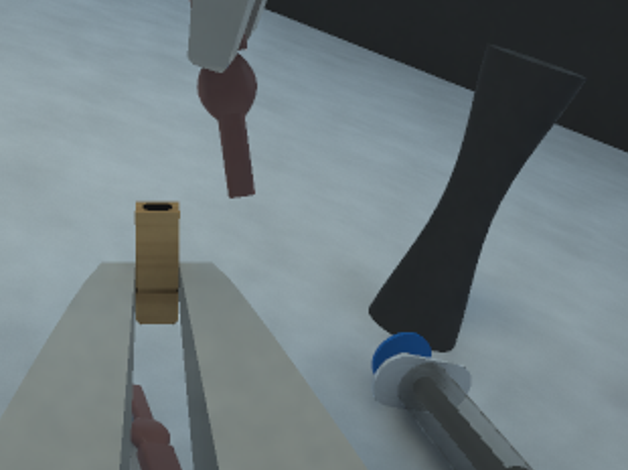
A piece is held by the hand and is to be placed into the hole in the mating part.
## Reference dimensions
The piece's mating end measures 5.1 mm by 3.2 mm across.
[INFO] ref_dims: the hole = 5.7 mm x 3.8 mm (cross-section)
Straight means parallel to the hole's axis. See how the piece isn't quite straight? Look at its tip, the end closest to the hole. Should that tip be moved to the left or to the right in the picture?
Left
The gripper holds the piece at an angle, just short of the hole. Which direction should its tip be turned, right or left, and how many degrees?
Left, 9 degrees
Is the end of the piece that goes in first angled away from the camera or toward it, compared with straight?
toward
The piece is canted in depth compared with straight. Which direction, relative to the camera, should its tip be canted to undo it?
Away from the camera
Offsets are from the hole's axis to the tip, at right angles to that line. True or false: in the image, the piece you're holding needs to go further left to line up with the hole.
True
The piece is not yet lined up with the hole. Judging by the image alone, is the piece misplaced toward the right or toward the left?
Toward the right
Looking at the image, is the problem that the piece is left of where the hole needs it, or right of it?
It's right of it.
